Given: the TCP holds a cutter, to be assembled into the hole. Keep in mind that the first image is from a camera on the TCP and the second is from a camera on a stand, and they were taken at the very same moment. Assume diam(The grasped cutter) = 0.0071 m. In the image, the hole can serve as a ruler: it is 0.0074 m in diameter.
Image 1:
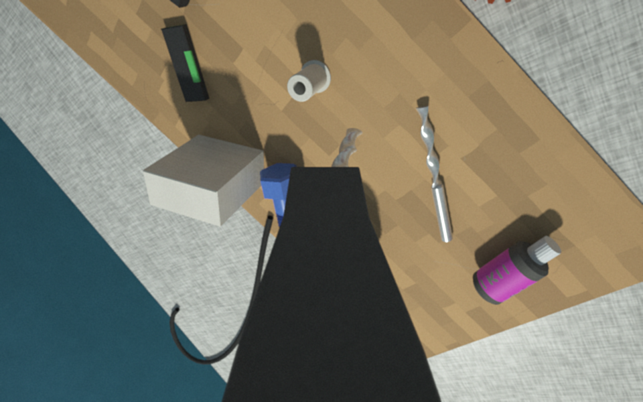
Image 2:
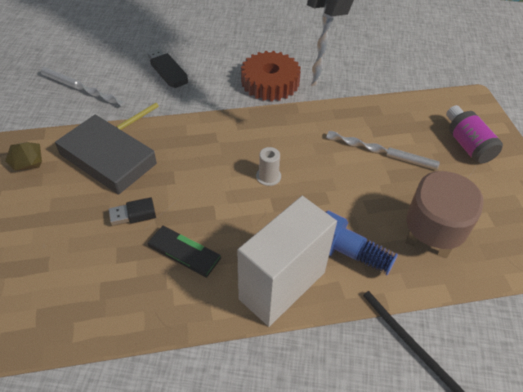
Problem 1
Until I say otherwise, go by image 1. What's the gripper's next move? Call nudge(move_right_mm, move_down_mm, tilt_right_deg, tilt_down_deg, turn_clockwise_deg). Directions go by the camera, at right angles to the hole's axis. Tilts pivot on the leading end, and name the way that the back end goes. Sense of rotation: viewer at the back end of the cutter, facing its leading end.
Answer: nudge(-42.3, -2.9, -9, 1, 0)
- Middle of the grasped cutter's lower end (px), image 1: (354, 131)
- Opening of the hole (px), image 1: (299, 88)
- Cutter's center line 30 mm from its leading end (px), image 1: (343, 162)
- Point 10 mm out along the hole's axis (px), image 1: (291, 93)
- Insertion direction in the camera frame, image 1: [0.35, -0.51, 0.78]
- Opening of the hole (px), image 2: (269, 154)
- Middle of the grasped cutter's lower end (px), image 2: (313, 84)
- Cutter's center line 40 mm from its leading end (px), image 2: (325, 29)
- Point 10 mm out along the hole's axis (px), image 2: (270, 144)
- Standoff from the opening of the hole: 38.3 mm
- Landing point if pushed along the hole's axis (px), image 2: (308, 125)
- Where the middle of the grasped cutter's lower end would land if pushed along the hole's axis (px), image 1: (376, 103)
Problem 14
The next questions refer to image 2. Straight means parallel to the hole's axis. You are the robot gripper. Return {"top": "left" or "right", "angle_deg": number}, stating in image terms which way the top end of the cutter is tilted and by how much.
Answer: {"top": "right", "angle_deg": 4.1}
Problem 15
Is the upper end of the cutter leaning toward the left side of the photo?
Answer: No
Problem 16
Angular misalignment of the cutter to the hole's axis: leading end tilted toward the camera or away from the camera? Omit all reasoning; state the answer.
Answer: Toward
